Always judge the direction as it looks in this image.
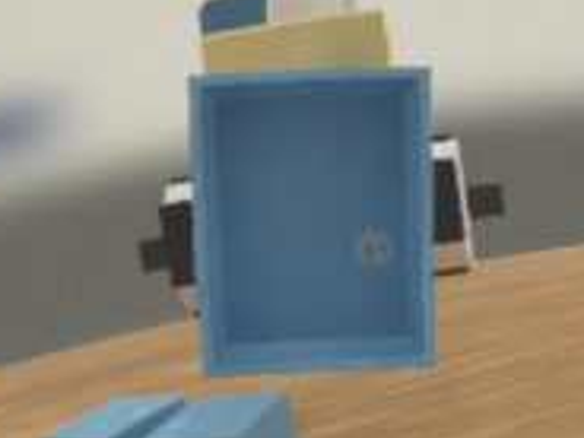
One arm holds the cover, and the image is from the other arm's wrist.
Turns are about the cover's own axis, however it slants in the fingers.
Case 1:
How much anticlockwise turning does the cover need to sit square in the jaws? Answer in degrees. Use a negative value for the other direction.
7.0
